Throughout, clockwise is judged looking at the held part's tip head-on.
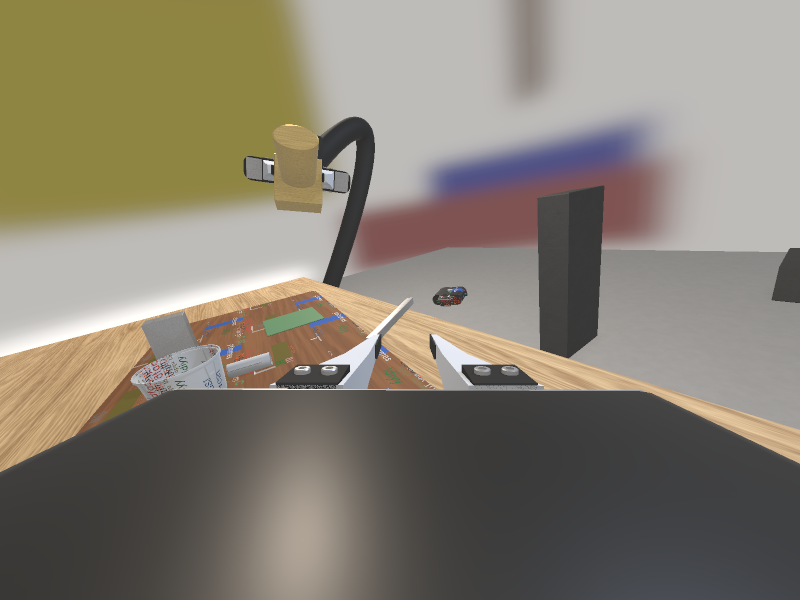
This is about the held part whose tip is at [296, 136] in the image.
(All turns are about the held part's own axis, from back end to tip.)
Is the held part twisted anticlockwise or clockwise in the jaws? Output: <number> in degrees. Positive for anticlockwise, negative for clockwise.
2
